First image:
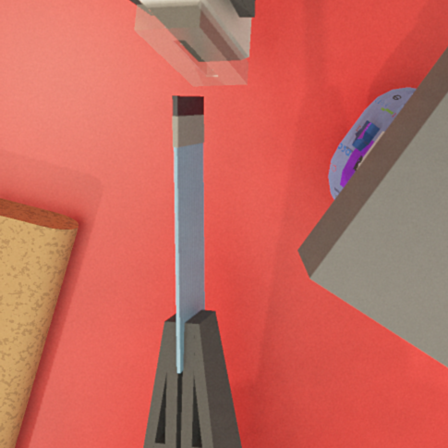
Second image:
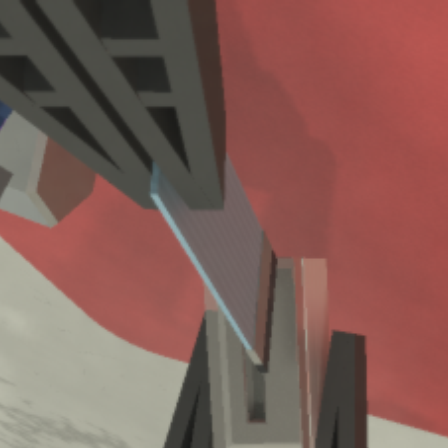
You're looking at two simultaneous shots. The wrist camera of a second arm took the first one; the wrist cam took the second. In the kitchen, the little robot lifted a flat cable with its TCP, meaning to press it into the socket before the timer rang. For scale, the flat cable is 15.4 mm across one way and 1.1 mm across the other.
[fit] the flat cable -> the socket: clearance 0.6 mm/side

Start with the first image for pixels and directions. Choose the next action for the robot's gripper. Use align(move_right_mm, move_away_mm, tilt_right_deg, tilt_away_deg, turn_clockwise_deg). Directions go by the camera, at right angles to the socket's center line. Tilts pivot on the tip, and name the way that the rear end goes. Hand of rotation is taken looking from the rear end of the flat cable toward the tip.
align(0.8, -6.9, -5, -20, -3)
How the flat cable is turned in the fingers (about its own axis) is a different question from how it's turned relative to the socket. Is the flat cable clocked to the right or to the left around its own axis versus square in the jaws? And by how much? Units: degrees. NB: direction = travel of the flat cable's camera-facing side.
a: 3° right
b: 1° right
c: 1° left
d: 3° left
a
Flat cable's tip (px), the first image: (188, 95)
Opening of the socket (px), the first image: (196, 59)
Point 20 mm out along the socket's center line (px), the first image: (188, 158)
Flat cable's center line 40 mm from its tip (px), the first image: (191, 285)
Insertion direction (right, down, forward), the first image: [0.02, -0.98, 0.21]
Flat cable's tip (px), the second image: (268, 315)
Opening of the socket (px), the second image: (253, 359)
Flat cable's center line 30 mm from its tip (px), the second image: (221, 226)
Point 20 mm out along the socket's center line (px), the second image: (213, 370)
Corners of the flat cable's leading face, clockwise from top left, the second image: (269, 258), (277, 259), (268, 373), (259, 372)
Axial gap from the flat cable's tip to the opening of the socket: 5.1 mm
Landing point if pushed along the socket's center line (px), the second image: (277, 314)
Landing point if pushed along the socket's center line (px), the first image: (190, 72)
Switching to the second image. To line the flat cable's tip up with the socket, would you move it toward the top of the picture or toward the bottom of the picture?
Down
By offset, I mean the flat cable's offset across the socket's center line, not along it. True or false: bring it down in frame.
True
